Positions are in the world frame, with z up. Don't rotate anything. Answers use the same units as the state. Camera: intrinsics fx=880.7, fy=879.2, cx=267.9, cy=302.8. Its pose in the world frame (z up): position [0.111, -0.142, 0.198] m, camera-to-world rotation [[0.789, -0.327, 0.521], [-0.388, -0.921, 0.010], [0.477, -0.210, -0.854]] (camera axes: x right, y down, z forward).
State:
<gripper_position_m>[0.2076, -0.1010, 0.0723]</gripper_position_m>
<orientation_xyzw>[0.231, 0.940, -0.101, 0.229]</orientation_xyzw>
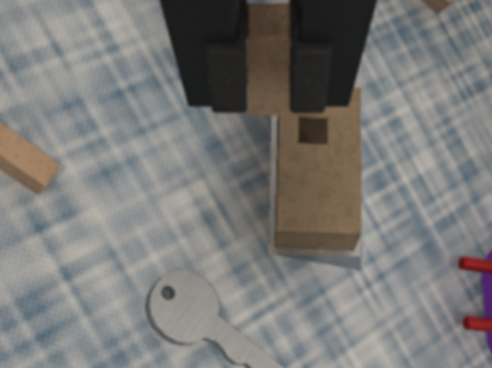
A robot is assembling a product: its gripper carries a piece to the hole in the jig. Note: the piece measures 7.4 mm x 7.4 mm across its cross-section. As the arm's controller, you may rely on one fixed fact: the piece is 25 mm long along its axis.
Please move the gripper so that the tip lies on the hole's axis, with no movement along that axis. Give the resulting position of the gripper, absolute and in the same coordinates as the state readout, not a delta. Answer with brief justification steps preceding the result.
Now at [0.2076, -0.1010, 0.0723]
Move by [0.0255, 0.0202, 0.0065]
x: 0.2076 + 0.0255 = 0.2331
y: -0.1010 + 0.0202 = -0.0808
z: 0.0723 + 0.0065 = 0.0788
=> [0.2331, -0.0808, 0.0788]
